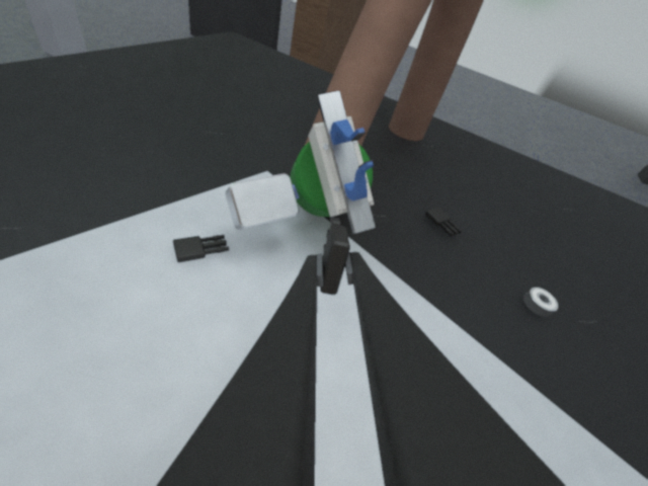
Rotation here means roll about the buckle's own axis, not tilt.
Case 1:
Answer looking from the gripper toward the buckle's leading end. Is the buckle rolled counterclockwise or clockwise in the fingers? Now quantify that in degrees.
Clockwise, 18°

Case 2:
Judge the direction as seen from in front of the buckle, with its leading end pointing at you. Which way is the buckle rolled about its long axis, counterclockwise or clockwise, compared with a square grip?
Counterclockwise

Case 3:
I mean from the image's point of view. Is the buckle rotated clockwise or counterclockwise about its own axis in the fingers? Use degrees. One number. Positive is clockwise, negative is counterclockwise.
+18

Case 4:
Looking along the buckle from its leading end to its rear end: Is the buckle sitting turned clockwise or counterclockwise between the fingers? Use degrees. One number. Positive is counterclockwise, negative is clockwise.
+18
